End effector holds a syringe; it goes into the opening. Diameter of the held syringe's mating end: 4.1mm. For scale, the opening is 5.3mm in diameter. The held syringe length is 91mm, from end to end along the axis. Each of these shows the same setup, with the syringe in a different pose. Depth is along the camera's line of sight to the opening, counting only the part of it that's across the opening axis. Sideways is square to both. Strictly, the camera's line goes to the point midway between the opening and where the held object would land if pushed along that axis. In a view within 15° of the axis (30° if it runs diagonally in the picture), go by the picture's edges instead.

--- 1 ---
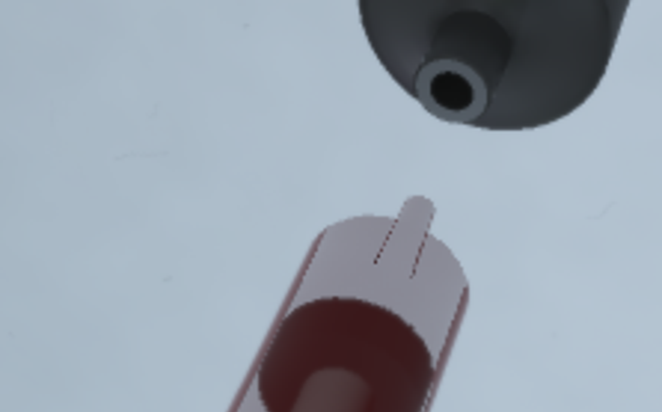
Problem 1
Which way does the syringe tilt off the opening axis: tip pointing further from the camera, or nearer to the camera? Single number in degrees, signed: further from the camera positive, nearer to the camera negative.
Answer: -0.1
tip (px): (419, 208)
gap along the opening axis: 27.2 mm

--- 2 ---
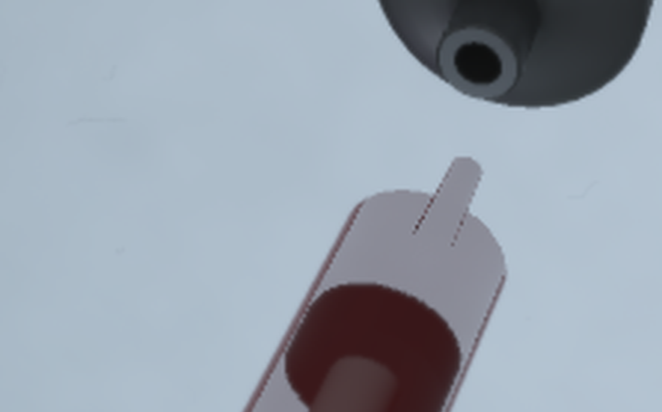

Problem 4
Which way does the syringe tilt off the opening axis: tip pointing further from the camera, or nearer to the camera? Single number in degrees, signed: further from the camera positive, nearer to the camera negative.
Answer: -7.9

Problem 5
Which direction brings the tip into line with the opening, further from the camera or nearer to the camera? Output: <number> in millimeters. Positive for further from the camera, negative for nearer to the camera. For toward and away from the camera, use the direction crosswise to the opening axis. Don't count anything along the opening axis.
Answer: -5.8
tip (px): (467, 168)
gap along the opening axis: 12.0 mm
